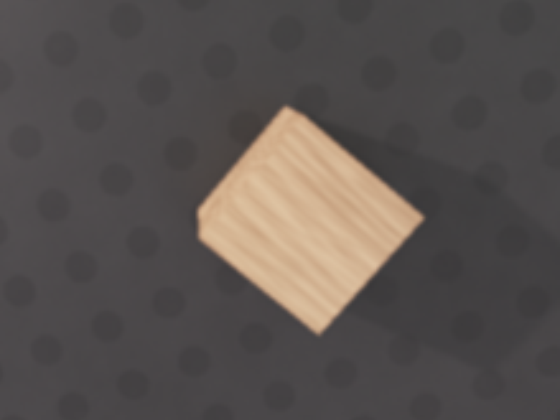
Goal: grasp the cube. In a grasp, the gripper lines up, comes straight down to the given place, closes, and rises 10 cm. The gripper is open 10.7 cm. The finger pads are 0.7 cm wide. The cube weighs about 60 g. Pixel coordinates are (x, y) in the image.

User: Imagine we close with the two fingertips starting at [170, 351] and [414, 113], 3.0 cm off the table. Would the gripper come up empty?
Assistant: No.
